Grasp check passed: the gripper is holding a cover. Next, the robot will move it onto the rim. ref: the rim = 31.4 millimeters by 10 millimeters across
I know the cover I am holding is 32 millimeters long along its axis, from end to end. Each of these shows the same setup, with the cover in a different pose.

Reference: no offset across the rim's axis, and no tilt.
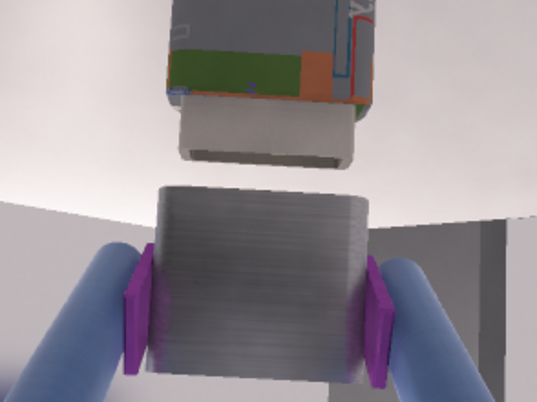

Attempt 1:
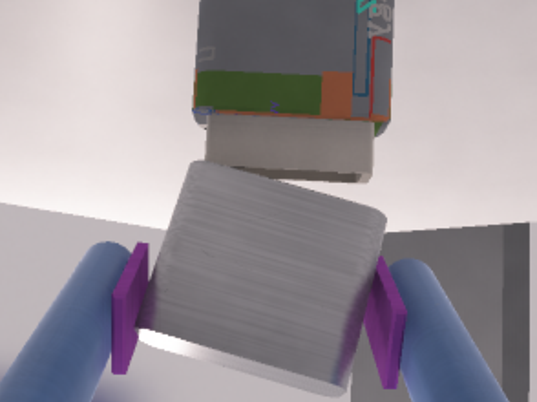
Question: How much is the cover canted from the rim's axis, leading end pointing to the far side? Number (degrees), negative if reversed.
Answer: 12.2
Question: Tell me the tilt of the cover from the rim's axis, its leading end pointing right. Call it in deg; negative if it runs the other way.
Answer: 12.4
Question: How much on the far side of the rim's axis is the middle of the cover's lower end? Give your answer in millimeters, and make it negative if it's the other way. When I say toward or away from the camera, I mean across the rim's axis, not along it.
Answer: -2.6
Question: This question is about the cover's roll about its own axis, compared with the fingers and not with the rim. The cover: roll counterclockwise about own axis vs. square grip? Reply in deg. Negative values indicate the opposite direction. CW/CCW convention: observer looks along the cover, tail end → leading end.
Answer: -1.3
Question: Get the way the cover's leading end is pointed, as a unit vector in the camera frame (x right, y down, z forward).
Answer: [0.27, -0.91, 0.33]
